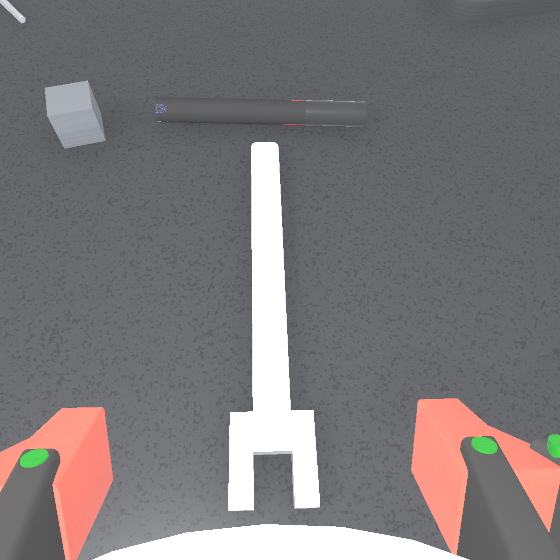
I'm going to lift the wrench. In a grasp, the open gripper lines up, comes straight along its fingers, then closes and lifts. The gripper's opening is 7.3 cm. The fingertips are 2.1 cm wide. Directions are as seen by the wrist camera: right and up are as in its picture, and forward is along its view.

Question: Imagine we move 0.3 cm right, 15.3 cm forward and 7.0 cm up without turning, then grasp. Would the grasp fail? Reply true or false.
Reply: false
